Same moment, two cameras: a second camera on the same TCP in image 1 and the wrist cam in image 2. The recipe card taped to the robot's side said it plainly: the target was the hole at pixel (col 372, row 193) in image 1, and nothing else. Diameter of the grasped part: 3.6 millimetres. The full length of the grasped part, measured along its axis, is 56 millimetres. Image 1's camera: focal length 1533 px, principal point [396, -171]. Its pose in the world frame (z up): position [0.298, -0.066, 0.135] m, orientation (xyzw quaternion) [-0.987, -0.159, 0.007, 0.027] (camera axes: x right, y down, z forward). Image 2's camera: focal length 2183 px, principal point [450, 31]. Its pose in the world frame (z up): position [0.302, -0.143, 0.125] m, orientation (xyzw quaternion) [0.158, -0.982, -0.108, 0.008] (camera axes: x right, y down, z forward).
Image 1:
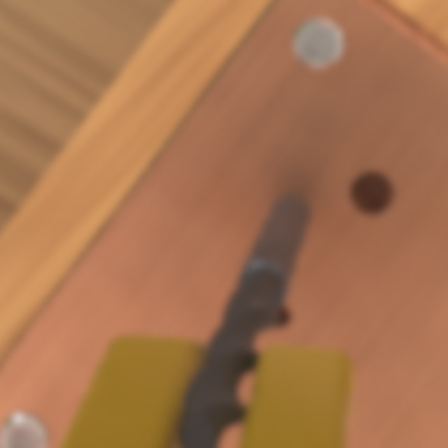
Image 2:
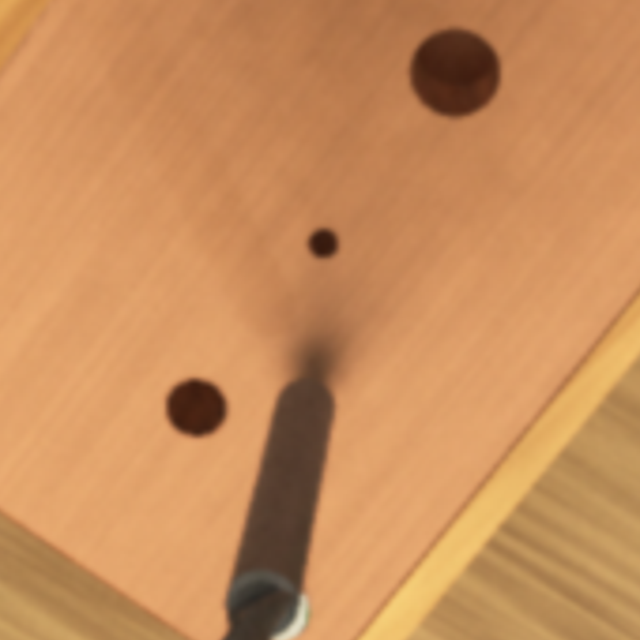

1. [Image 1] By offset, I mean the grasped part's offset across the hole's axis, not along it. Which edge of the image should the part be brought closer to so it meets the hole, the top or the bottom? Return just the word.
top
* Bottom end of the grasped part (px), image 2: [306, 404]
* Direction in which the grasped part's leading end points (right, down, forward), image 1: [0.01, 0.06, 1.00]
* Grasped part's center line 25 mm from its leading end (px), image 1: [262, 287]
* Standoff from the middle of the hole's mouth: 0.26 cm
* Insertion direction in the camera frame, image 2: [0.02, -0.22, 0.98]
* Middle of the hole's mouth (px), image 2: [196, 408]
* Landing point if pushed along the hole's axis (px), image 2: [309, 387]
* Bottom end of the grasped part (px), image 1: [290, 214]
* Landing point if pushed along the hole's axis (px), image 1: [292, 208]
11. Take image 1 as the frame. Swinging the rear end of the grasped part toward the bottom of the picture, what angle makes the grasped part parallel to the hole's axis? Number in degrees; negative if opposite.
0.0
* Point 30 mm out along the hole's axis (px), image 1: [362, 275]
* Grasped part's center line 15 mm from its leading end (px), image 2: [281, 514]
